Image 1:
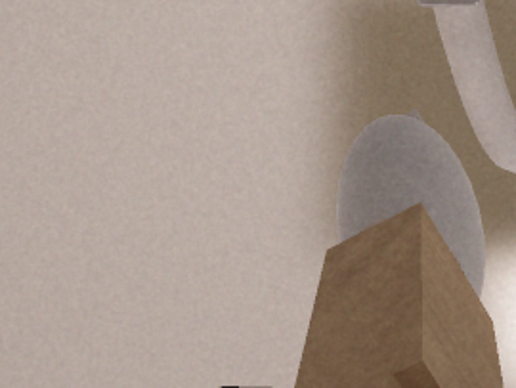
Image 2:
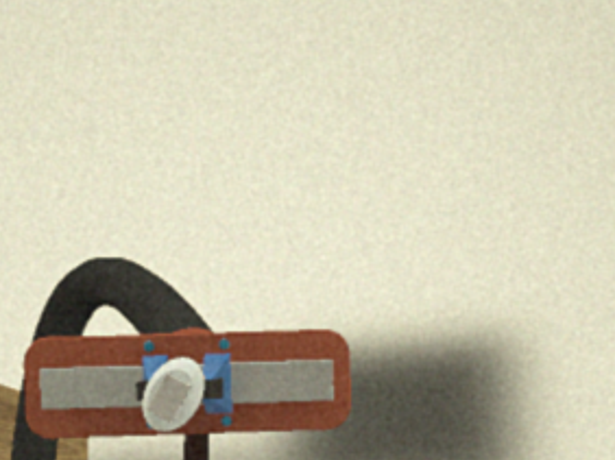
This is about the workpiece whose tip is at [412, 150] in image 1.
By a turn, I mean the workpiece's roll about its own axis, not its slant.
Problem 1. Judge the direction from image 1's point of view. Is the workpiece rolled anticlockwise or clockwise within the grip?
anticlockwise
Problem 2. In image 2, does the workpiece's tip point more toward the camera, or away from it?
toward
